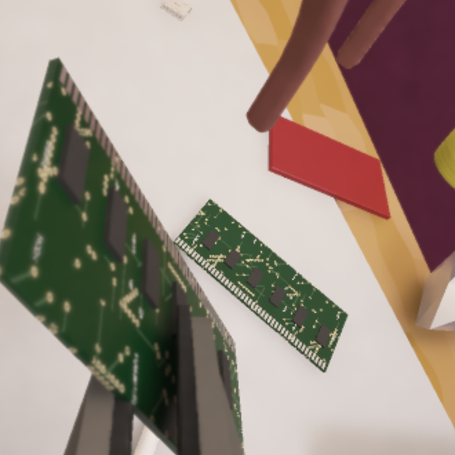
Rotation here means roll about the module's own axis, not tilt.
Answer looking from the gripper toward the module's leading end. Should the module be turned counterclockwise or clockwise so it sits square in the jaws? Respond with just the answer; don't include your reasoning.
clockwise
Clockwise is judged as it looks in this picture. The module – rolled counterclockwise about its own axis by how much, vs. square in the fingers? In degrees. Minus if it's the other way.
22
